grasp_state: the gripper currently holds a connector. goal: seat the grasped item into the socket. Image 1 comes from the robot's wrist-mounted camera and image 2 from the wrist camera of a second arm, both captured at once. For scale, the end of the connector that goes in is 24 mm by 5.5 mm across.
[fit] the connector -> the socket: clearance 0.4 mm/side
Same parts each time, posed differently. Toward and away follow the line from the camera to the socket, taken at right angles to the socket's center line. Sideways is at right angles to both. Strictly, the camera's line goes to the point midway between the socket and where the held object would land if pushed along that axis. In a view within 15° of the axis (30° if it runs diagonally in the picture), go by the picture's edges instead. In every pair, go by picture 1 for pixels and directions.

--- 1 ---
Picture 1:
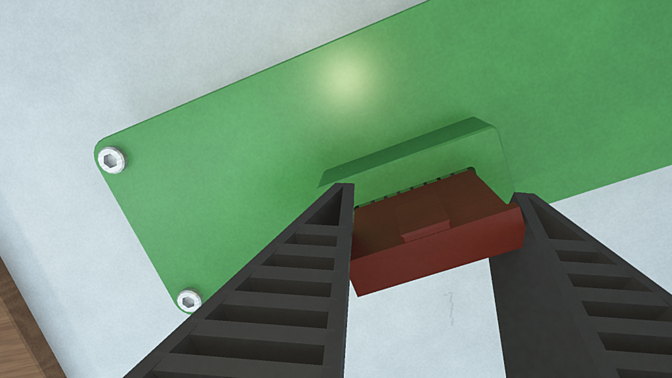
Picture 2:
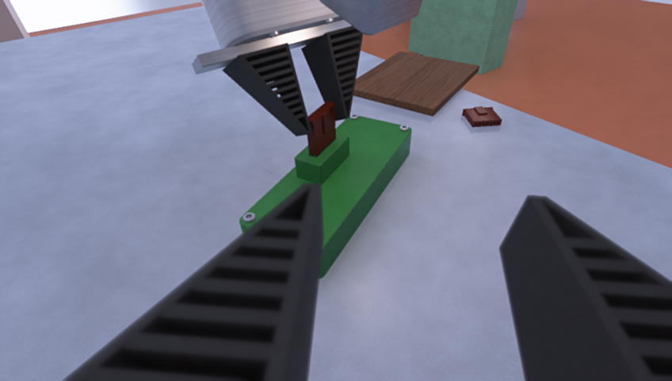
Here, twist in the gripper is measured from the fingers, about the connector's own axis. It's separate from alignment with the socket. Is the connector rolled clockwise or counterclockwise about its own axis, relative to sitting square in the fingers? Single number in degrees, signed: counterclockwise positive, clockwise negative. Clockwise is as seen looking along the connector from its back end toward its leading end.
24
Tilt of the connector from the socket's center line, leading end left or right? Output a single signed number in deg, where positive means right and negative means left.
0
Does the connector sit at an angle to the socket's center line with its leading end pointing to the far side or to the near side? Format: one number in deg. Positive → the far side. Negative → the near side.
0

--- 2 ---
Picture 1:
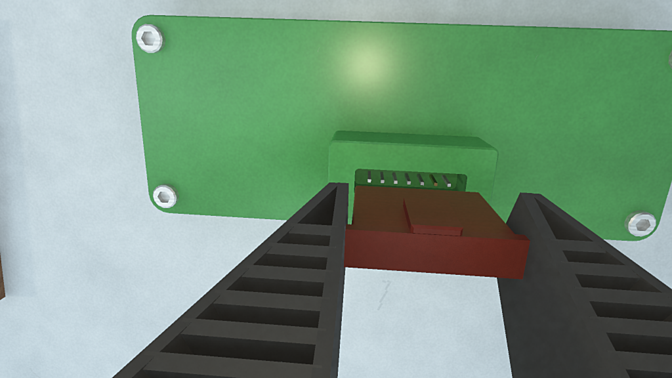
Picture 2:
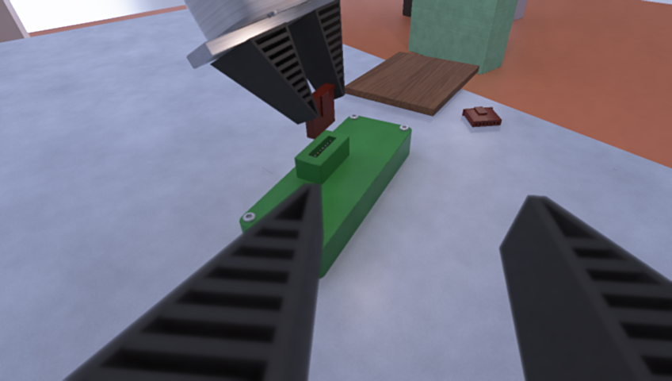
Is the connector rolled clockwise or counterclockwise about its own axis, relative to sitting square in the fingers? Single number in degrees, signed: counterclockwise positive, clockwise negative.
0
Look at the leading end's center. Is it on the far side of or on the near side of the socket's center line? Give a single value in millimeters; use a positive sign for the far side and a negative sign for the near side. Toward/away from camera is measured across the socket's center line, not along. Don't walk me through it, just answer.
0.0
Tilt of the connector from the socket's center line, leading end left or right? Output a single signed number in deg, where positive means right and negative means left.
0
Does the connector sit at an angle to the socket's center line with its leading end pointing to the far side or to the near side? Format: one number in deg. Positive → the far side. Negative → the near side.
0

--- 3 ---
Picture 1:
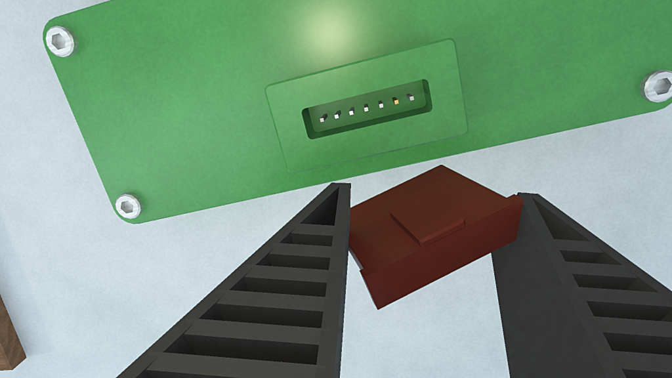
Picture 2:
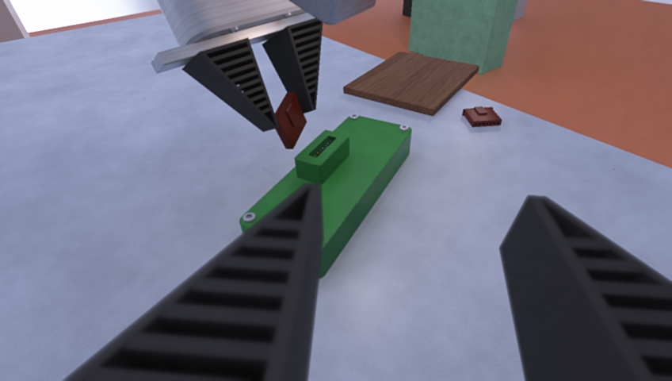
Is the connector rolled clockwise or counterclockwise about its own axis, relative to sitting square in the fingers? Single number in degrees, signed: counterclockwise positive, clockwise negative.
24
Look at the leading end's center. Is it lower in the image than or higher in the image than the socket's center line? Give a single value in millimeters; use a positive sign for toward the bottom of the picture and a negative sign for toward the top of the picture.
17.1
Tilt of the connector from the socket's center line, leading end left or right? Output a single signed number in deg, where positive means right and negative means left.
-18
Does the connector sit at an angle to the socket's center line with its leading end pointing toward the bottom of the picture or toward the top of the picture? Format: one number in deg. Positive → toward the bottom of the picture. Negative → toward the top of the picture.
-1

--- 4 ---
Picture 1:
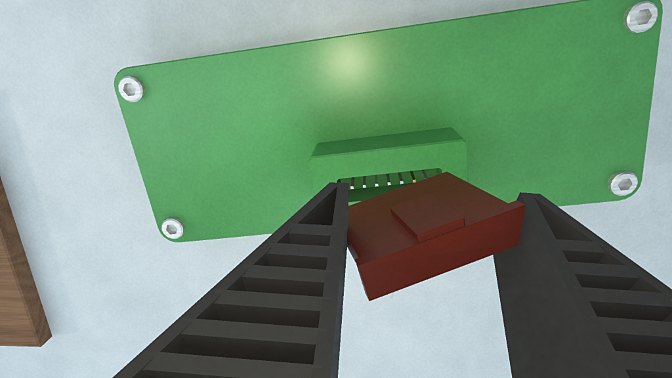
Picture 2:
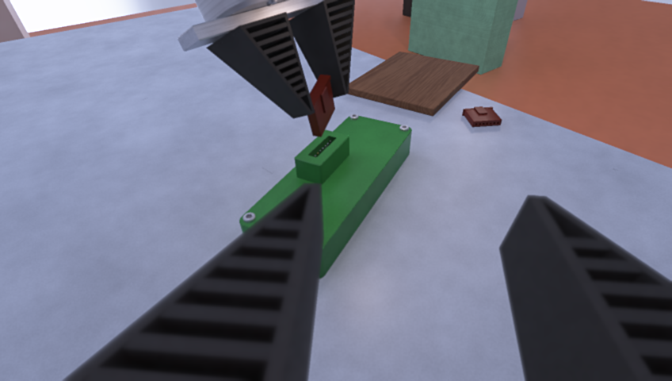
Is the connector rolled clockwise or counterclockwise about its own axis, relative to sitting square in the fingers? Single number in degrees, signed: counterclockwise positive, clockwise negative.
19
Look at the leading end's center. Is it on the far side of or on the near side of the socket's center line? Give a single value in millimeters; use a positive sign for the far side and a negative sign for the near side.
-2.4
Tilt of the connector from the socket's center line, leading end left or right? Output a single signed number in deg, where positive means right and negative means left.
-15
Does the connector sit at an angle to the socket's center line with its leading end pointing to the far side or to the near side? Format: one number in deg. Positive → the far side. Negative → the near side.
0

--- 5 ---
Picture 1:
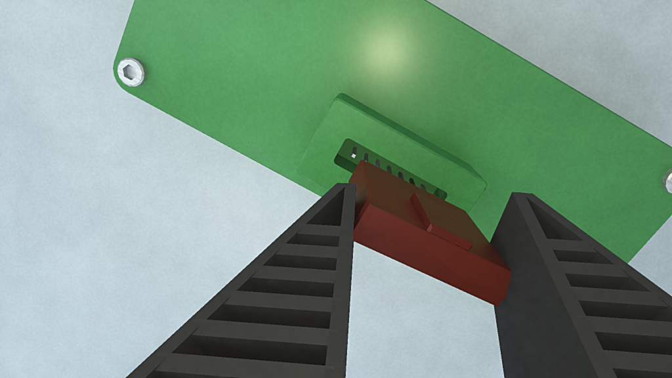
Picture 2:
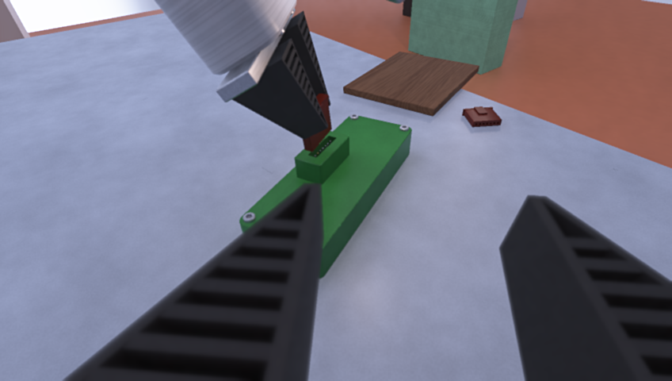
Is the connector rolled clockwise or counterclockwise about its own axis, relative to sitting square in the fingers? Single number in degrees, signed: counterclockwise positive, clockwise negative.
-26
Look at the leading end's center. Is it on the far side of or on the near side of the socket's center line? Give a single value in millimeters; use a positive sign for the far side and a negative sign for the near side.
2.6
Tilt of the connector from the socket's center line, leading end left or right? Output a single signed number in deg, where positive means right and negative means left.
-4
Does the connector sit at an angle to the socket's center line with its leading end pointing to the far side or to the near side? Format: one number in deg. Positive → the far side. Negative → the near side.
-5

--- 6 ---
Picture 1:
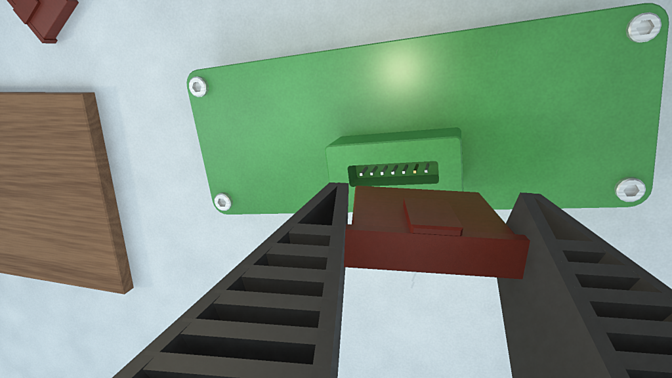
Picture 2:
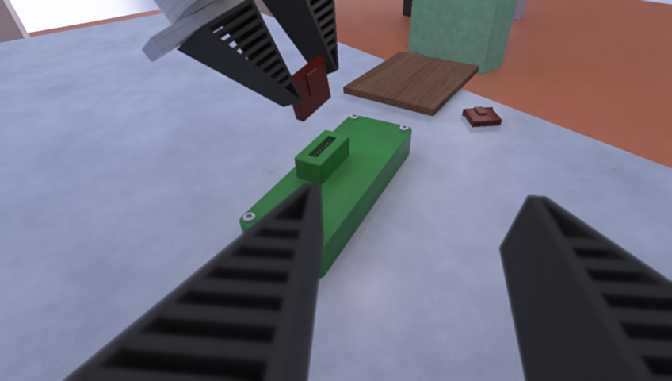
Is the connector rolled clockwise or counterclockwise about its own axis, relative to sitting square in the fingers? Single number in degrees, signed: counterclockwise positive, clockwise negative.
0
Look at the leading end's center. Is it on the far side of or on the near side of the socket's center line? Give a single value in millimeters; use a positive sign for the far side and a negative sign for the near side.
-6.4
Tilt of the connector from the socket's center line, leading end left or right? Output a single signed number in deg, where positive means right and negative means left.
-11
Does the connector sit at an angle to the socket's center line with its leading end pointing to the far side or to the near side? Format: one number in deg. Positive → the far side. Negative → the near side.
5
